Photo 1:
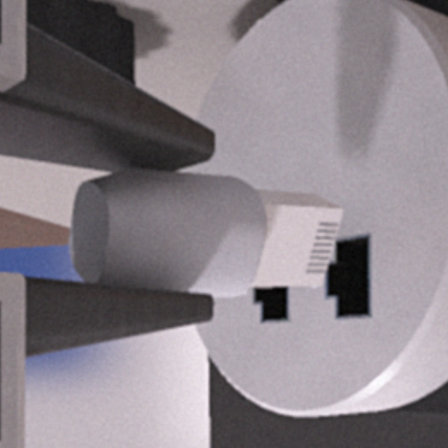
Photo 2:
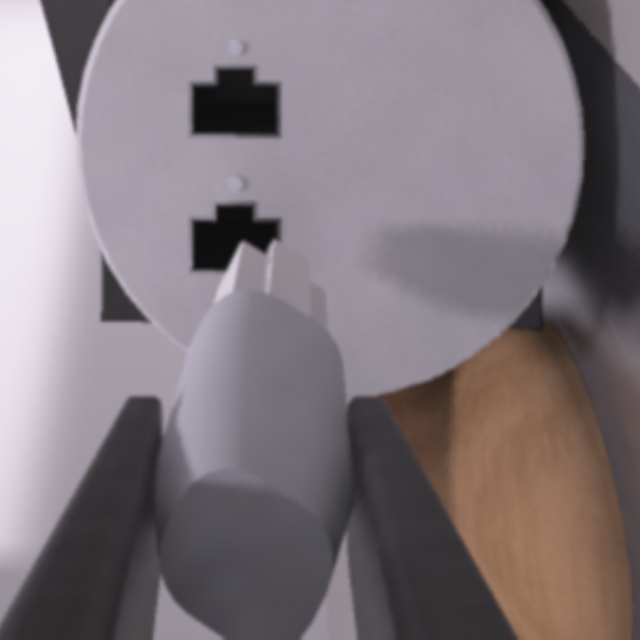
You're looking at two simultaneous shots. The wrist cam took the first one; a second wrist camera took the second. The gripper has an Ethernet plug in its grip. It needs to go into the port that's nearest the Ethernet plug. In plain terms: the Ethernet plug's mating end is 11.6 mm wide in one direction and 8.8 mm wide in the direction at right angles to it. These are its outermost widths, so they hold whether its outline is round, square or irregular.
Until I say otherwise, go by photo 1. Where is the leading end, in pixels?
(320, 239)
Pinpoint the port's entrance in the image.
(352, 277)
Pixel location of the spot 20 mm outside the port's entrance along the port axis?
(251, 271)
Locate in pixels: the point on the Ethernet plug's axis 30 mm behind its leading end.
(136, 234)
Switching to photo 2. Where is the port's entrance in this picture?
(234, 245)
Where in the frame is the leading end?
(271, 289)
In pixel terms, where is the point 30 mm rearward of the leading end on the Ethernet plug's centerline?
(252, 485)
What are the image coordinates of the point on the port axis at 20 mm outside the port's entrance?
(223, 343)
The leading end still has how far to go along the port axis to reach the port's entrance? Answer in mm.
8.0 mm
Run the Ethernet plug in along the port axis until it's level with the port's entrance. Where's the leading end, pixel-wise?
(271, 254)
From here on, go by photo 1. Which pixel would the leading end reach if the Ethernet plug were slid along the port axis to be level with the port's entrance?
(357, 243)
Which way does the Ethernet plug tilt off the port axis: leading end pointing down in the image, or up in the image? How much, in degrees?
Up, 3 degrees
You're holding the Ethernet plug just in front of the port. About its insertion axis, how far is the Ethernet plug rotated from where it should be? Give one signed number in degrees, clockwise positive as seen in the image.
+28°
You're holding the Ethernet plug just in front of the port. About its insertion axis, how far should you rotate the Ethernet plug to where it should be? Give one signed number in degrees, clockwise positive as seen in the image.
-28°
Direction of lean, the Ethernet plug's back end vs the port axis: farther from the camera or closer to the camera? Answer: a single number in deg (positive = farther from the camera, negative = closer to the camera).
3
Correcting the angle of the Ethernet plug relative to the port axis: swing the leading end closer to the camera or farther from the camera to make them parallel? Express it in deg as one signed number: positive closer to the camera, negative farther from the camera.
-3
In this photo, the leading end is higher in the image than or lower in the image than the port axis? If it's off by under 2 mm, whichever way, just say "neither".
Higher
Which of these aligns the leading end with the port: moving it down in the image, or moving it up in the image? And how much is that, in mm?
Down, 5.1 mm
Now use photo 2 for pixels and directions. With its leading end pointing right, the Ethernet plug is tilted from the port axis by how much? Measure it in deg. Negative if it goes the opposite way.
3
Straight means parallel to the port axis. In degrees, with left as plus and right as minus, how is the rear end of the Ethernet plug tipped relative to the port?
+3°
